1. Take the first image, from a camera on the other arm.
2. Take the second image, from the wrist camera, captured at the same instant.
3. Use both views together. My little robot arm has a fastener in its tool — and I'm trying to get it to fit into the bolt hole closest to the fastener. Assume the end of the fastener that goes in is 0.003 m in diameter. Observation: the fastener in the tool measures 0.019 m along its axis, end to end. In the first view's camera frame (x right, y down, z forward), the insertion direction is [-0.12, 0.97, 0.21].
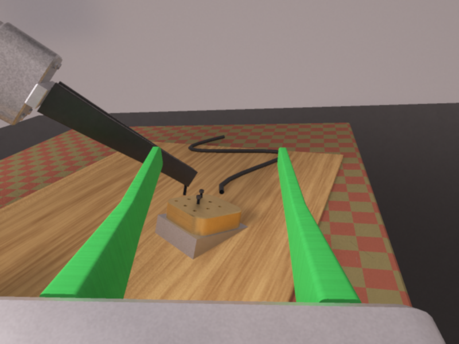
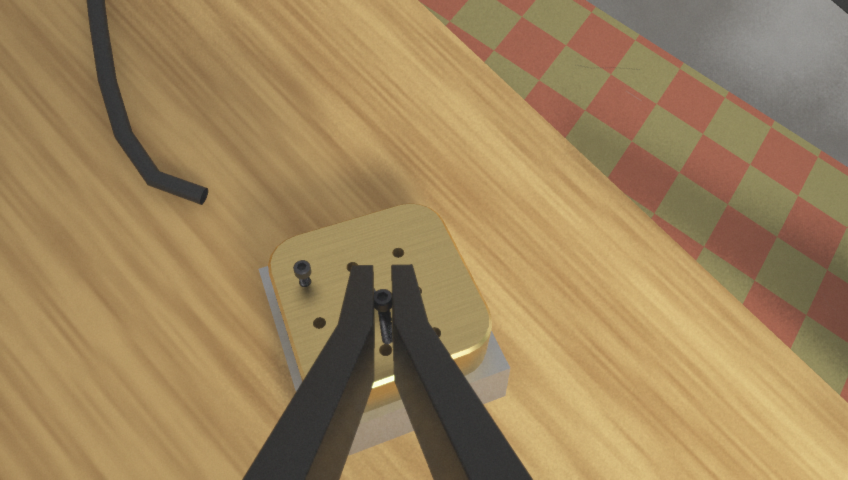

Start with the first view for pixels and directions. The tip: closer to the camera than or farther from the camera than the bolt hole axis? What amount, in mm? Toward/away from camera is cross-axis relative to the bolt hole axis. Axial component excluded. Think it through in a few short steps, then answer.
The first view: tip at (184, 195), bolt hole at (185, 205)
The second view: tip at (387, 339), bolt hole at (385, 350)
Let g be the gap along the axis, d the offset away from the first view's camera, and s the offset to the right in the first view
s ≈ -1.7 mm
In the first view it looks 8.9 mm out along the axis: 0.95 g + 0.32 d = 8.9
In the second view it looks 0.6 mm across the axis (right is positive): -0.94 d + 0.33 s = 0.6
Solving: g = 9.8 mm, d = -1.2 mm
=> 1.2 mm closer
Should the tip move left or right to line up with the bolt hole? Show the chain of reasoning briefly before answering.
Tip at (184, 195), bolt hole at (185, 205)
Gap along the axis ≈ 9.8 mm
Pushed straight in, it lands at (183, 205)
Its miss has a component of 1.9 px left
Scale that way ≈ 1.17 px/mm
Offset = 1.9 / 1.17 = 1.6 mm
=> Right
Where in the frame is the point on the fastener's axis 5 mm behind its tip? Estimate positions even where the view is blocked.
(185, 189)
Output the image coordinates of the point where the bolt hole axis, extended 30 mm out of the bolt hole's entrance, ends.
(188, 172)
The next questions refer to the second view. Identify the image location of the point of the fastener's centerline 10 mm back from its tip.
(385, 318)
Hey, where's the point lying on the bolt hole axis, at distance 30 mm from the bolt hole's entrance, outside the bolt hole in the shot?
(383, 291)
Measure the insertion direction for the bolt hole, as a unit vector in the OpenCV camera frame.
[-0.03, 0.58, 0.82]
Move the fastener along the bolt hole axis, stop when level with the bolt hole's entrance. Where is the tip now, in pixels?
(388, 356)
